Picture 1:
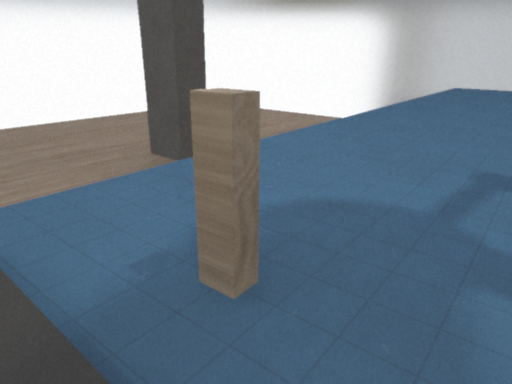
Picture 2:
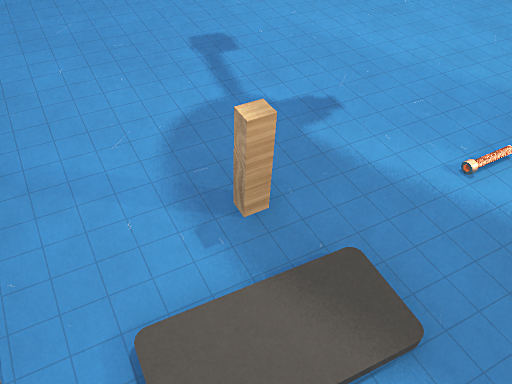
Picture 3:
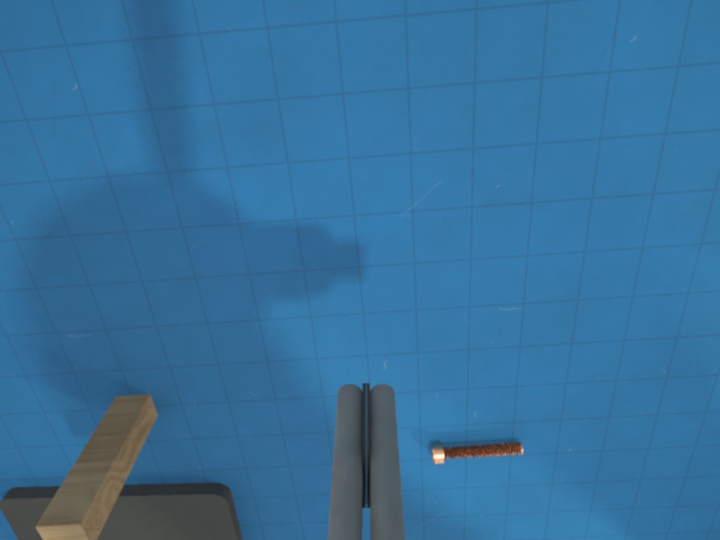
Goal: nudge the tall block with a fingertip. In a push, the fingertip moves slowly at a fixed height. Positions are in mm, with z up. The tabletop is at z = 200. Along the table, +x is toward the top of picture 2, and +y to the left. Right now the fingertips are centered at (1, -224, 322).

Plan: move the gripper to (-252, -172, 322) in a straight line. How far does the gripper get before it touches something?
All the way

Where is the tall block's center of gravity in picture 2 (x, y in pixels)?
(253, 162)
